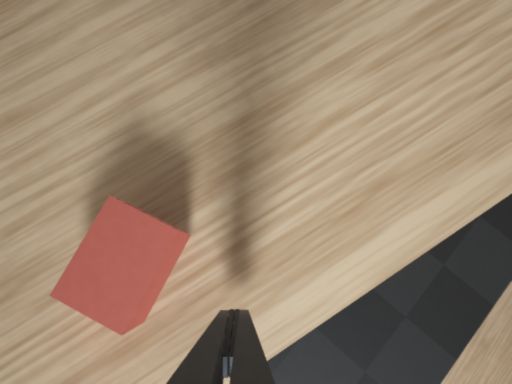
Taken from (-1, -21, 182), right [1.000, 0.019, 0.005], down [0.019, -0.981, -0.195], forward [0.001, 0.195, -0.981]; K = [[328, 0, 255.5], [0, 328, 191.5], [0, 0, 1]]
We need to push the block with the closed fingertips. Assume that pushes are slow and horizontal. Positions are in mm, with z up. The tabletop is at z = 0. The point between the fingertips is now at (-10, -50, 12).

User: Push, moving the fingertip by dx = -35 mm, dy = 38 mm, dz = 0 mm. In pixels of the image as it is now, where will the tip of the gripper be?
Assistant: (169, 238)

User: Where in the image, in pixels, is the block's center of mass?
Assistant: (127, 262)

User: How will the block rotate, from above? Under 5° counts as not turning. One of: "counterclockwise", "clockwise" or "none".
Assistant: counterclockwise
